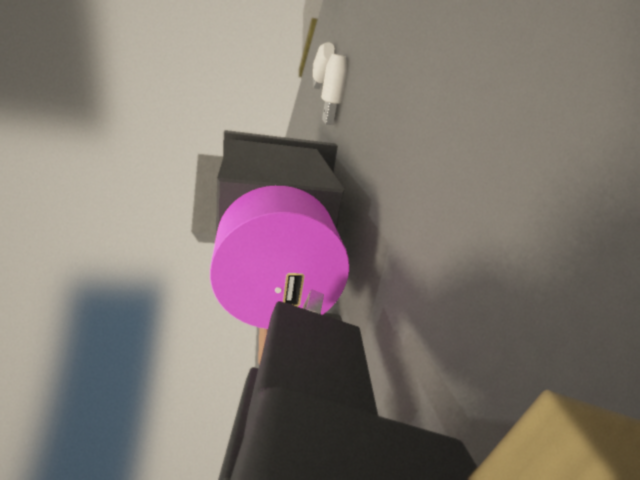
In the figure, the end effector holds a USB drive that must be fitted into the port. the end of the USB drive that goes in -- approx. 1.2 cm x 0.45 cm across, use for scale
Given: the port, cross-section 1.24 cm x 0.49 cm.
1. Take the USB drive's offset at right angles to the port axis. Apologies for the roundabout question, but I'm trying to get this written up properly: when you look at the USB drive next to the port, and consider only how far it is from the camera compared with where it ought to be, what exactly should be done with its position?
Move it closer to the camera
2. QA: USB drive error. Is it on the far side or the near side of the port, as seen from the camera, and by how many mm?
Far side, 1 mm
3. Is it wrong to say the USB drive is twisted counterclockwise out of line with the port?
Yes
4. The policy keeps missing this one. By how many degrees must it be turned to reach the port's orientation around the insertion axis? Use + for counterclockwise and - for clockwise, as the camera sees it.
13°
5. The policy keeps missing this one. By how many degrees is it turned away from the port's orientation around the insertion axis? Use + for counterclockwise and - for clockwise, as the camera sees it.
-13°
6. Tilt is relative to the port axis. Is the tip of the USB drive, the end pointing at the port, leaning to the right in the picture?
Yes
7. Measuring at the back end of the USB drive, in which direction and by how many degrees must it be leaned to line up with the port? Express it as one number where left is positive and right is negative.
-16°
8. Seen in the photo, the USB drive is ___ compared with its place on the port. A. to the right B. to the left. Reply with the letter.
A
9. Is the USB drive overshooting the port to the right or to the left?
right
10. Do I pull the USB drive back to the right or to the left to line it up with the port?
left
